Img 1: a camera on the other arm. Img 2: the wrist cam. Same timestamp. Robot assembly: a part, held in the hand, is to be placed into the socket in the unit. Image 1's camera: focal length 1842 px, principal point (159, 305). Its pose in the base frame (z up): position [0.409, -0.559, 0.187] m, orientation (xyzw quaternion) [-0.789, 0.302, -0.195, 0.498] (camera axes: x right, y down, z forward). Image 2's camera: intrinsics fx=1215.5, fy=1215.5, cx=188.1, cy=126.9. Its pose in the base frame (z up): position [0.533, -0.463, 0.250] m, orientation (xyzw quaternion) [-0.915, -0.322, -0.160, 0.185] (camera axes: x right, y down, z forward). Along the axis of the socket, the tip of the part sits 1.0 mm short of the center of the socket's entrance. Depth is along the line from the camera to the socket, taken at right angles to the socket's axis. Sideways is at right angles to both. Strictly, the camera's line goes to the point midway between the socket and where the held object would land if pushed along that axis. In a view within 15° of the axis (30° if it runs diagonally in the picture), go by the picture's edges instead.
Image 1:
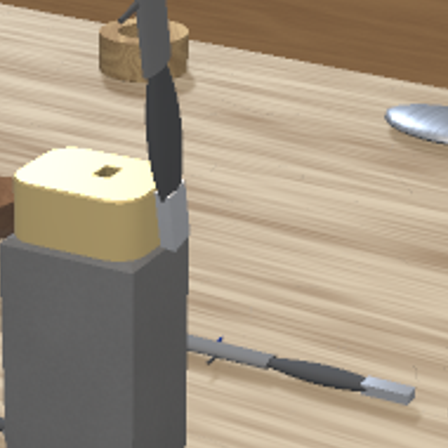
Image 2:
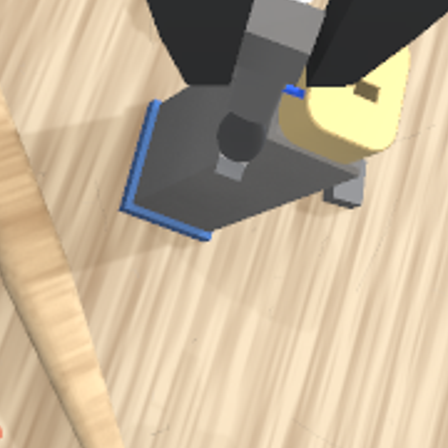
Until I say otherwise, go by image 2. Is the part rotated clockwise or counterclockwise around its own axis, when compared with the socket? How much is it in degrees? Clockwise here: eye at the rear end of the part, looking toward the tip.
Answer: Unclear from this view: probably between 23.0 degrees clockwise and 7.0 degrees counterclockwise. I'd look again from closer, or from another side.
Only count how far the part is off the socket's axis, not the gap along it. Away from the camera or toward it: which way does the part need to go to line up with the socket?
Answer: away
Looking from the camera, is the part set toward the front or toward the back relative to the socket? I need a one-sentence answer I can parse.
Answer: It is set toward the front.
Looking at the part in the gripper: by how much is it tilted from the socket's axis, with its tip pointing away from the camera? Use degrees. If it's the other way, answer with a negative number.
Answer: 19.0
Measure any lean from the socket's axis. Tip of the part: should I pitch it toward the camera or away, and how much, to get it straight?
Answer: Toward, 19.0°
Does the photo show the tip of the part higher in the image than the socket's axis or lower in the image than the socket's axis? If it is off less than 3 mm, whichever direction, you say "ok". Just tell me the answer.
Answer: ok
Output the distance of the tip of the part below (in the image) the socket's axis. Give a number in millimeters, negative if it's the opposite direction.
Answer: 2
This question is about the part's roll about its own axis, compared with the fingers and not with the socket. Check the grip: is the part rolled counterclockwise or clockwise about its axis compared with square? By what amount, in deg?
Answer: Can't tell exactly from this view: probably between 43.0 degrees clockwise and 13.0 degrees clockwise. I'd look again from closer, or from another side.
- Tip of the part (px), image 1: (175, 240)
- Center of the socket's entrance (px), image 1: (107, 171)
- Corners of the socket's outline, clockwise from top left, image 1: (92, 174), (106, 165), (122, 168), (108, 177)
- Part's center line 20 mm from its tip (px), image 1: (164, 137)
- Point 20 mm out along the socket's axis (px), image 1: (106, 51)
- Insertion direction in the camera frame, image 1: [-0.01, 0.90, 0.43]
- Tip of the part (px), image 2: (229, 170)
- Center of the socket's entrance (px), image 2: (366, 90)
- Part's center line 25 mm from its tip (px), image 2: (244, 128)
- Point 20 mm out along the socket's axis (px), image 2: (435, 57)
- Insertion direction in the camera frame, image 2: [-0.41, 0.24, 0.88]
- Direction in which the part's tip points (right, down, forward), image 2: [-0.05, 0.27, 0.96]
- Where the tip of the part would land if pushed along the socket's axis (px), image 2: (227, 171)
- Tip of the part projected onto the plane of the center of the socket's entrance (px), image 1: (175, 246)
